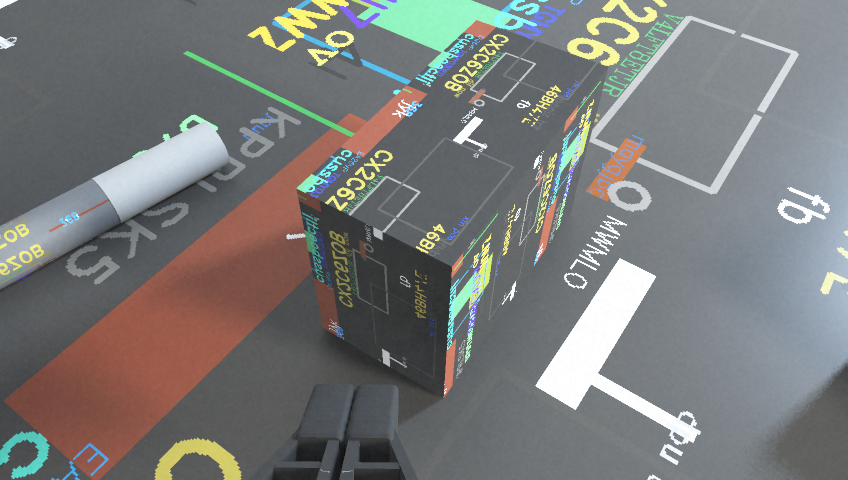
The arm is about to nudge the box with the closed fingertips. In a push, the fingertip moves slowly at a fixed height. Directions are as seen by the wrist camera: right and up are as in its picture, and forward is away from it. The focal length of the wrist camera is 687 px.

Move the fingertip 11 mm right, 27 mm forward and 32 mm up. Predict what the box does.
It slides along with almost no turn.
